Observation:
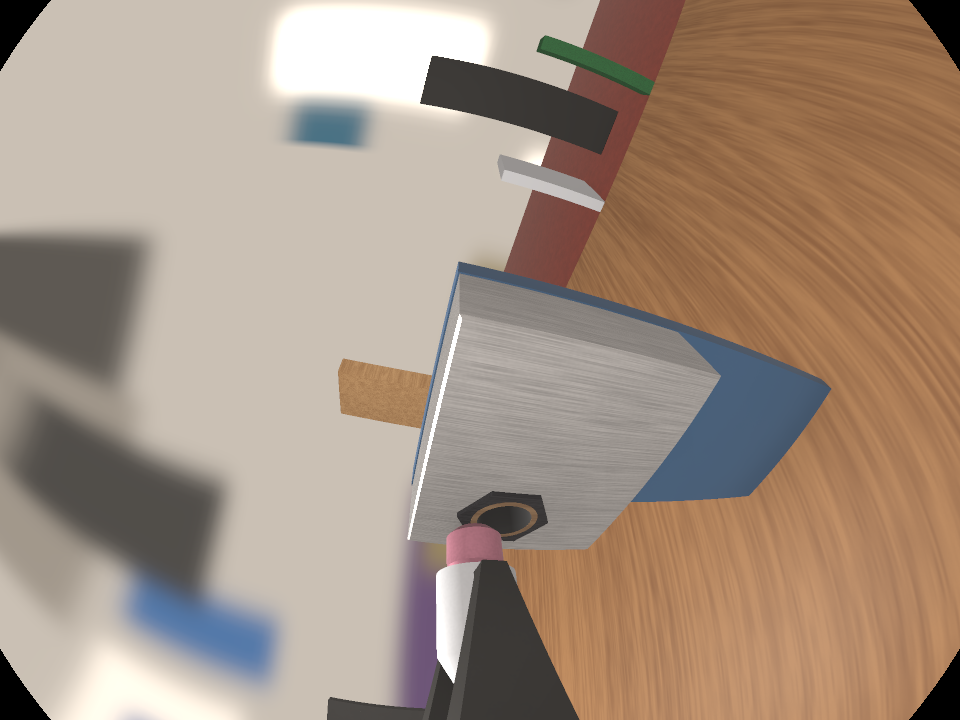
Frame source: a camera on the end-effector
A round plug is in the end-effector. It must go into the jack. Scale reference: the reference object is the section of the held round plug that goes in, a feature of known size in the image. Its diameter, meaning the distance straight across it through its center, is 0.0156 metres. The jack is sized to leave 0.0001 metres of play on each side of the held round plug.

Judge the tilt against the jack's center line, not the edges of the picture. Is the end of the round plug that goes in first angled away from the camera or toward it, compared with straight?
toward
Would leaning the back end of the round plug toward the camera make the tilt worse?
No
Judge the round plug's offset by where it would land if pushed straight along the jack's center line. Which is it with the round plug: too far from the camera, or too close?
Too far from the camera, 2.2 mm.
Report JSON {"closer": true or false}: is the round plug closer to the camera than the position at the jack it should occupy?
{"closer": false}
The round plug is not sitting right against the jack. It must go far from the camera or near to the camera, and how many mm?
Near to the camera, by 2.2 mm.
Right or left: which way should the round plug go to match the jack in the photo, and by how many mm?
Right, 9.1 mm
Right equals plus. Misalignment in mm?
-9.1 mm
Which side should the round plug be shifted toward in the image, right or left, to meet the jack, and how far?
Right, 9.1 mm
